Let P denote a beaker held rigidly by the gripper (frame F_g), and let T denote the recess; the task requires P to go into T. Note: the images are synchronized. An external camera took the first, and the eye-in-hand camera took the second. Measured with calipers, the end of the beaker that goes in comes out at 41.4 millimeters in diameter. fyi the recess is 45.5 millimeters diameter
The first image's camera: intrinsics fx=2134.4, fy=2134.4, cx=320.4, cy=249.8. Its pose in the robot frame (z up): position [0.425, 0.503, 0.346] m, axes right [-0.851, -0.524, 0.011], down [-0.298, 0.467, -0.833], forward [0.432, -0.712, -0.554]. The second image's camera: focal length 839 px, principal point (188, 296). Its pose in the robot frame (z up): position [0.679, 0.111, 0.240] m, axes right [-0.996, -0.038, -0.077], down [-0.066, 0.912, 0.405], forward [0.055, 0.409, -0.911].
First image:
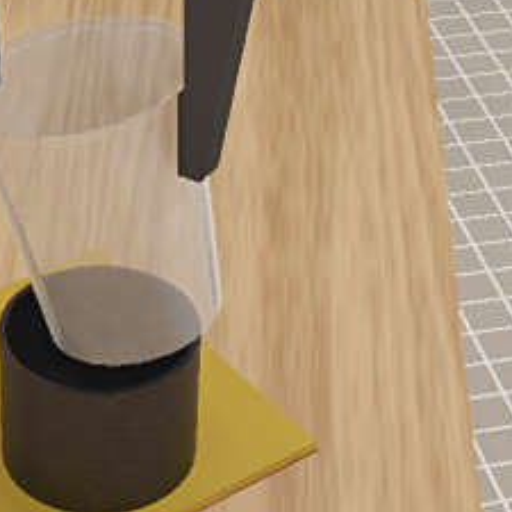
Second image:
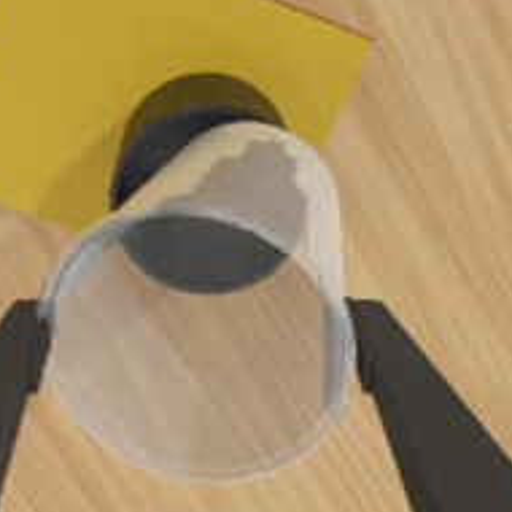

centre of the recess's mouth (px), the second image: (209, 204)
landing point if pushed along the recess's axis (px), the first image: (136, 337)
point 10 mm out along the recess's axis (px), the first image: (100, 295)
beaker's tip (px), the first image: (136, 311)
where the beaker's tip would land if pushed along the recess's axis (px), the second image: (247, 197)
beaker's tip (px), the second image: (249, 208)

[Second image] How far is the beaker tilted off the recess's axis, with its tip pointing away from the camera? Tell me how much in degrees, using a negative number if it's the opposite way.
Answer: -1
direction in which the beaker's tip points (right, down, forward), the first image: [0.15, 0.82, 0.55]
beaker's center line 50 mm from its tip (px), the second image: (207, 312)
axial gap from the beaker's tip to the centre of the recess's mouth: 8.0 mm
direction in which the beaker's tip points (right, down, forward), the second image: [0.22, -0.47, 0.86]
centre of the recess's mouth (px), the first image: (99, 327)
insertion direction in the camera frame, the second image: [0.00, -0.43, 0.90]

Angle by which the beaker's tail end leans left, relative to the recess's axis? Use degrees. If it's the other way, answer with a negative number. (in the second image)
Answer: 13
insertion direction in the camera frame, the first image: [-0.07, 0.79, 0.61]

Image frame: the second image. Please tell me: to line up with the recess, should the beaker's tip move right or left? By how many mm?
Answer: left, 9.4 mm
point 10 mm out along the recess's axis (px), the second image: (210, 219)

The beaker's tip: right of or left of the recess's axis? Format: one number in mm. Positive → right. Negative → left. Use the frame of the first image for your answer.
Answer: 8.7

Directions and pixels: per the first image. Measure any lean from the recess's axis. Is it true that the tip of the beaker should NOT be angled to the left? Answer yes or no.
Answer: no

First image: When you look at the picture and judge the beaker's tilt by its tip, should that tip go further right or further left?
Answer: The tip should go further left.
